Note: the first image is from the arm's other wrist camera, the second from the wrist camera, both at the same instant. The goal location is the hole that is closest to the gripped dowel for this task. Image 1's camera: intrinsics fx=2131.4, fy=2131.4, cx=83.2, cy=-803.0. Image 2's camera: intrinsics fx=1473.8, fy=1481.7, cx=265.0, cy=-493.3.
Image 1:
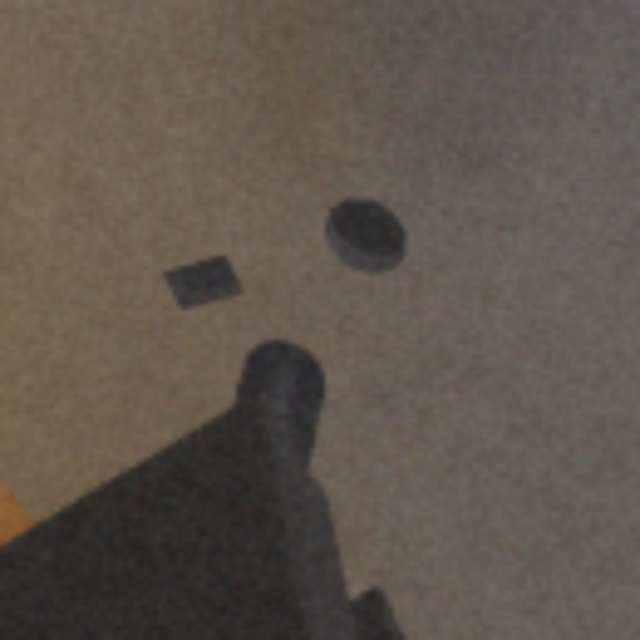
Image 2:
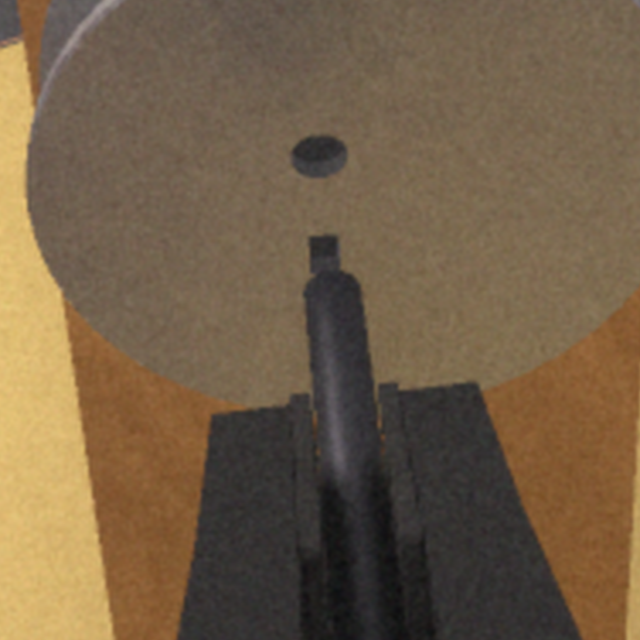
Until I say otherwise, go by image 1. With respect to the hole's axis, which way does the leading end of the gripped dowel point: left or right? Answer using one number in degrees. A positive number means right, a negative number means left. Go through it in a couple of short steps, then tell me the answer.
Leading end at (285,374)
10 mm back along its center line: (256,492)
If it were straight, that would be at (245,494)
The difference has a component of 9.8 px right
At about 17.95 px/mm, that's 9.8 / 17.95 = 0.5 mm
Its rear end leans asin(0.5 / 10) = 3° that way, so its leading end points left
Answer: -3
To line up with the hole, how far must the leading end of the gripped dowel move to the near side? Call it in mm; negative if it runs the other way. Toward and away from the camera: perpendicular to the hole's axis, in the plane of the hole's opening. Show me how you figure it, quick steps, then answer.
Image 1: leading end at (285,374), hole at (365,236)
Image 2: leading end at (332,289), hole at (319,156)
Let g be the gap along the axis, d the offset away from image 1's camera, and s the offset to the right in image 1
s ≈ -2.2 mm
In image 1 it looks 9.2 mm out along the axis: 0.62 g + 0.79 d + 0.01 s = 9.2
In image 2 it looks -0.1 mm across the axis (right is positive): 0.7 d + 0.71 s = -0.1
Solving: g = 12.2 mm, d = 2.1 mm
Answer: 2.1
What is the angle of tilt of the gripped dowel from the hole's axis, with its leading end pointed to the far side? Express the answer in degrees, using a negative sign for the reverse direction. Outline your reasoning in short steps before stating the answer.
Leading end at (285,374)
10 mm back along its center line: (256,492)
If it were straight, that would be at (245,494)
The difference has a component of 6.1 px to the near side
At about 14.0 px/mm, that's 6.1 / 14.0 = 0.4 mm
Its rear end leans asin(0.4 / 10) = 2° that way, so its leading end points to the far side
Answer: 2
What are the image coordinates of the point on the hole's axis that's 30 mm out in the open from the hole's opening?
(256,589)
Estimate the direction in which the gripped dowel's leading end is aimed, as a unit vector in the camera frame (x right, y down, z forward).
[0.26, -0.16, 0.95]
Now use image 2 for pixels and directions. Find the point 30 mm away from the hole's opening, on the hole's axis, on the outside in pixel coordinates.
(350,458)
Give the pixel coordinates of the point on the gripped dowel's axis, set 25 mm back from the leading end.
(363,565)
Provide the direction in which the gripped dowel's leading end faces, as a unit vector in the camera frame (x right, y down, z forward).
[-0.05, -0.32, 0.95]
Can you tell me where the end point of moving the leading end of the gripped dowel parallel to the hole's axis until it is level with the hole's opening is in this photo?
(320,179)
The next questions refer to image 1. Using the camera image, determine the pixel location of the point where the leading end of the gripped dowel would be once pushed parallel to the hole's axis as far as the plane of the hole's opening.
(327,247)
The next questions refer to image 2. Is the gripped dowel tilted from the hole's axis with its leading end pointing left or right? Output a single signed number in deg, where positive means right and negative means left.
0
